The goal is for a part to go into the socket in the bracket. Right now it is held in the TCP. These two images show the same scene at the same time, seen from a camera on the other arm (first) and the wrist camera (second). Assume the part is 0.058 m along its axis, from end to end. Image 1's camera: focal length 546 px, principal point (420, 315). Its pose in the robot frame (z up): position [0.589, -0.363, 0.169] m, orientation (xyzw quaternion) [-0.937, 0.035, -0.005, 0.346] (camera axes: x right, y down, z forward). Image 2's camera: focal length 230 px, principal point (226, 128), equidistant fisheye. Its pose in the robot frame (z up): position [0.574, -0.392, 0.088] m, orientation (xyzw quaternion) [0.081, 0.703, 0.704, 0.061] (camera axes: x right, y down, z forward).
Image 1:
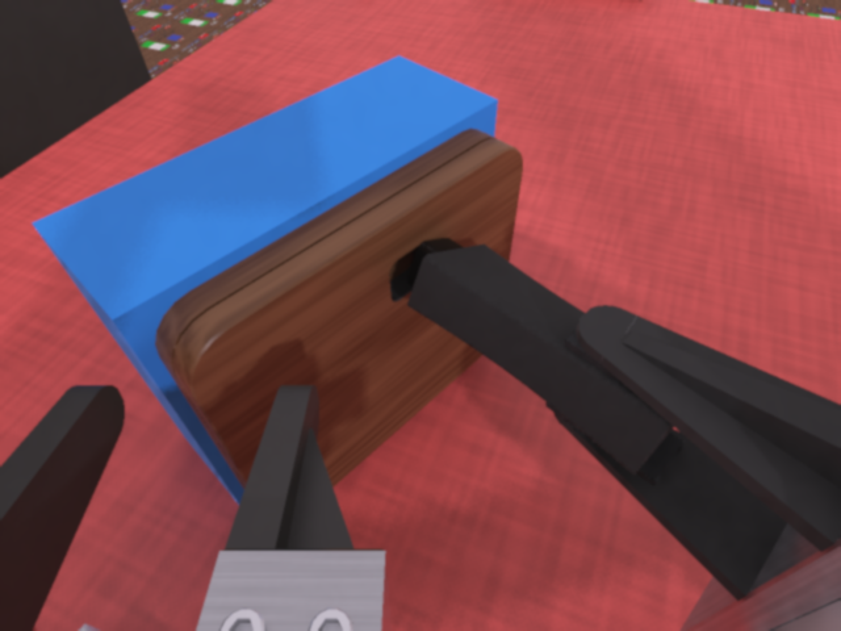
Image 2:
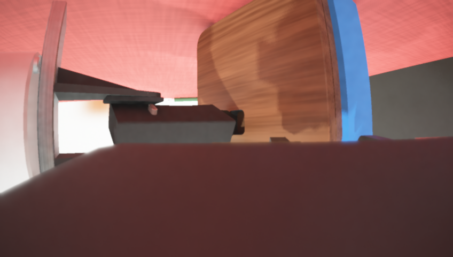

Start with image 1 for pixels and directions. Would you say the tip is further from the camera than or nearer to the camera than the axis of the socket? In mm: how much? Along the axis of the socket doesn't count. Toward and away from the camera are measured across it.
Further, 3 mm

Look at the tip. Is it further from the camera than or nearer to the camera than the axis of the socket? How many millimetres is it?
Further, 3 mm

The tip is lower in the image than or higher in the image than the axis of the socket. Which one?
Higher

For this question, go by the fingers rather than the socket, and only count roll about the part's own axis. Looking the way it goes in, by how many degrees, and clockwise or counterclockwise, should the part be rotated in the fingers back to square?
It should be rotated 27° counterclockwise back to square.

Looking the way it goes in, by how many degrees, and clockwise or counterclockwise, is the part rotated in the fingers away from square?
It's rotated 27° clockwise away from square.

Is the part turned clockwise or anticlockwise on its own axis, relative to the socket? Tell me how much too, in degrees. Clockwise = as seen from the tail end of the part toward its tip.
Clockwise, 27 deg

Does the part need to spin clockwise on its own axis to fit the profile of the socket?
No

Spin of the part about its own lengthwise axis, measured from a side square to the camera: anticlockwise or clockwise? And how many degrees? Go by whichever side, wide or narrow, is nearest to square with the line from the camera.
Anticlockwise, 27 deg
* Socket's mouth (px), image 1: (410, 272)
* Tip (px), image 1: (427, 260)
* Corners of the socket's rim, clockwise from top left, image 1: (389, 266), (429, 238), (429, 277), (392, 304)
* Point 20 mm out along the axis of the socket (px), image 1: (481, 321)
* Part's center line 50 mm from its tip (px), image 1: (628, 396)
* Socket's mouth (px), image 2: (236, 122)
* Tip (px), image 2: (229, 123)
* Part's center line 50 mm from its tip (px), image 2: (132, 124)
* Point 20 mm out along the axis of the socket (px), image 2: (201, 122)
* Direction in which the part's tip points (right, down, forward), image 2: [0.79, -0.02, 0.61]
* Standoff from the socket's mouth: 0 mm
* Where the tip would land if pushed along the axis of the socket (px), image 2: (230, 123)
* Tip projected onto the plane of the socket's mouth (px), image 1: (427, 259)

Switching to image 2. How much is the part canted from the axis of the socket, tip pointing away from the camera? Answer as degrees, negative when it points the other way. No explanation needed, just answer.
0

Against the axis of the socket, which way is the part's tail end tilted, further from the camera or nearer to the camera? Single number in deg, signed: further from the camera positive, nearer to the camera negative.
0
